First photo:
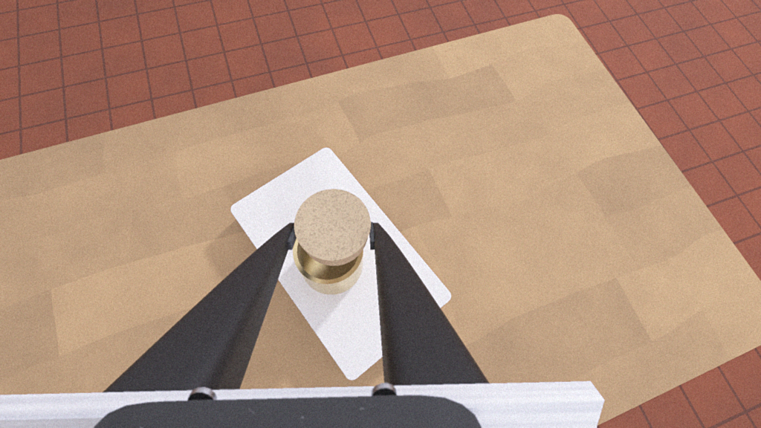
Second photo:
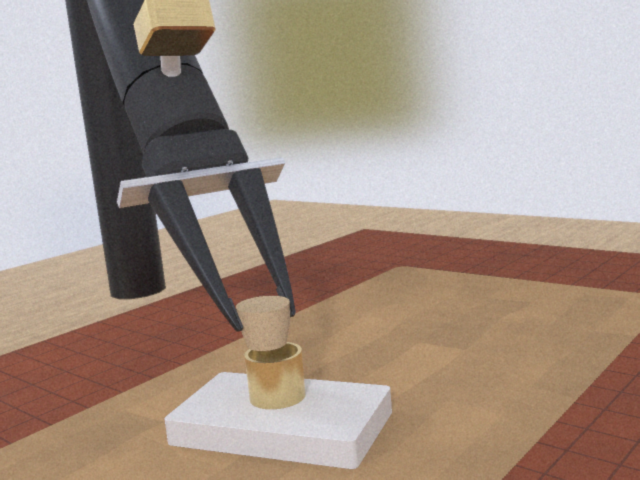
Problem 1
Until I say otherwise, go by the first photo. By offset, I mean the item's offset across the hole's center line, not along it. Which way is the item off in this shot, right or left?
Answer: It's off to the right.
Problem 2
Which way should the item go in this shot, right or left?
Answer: It should go left.
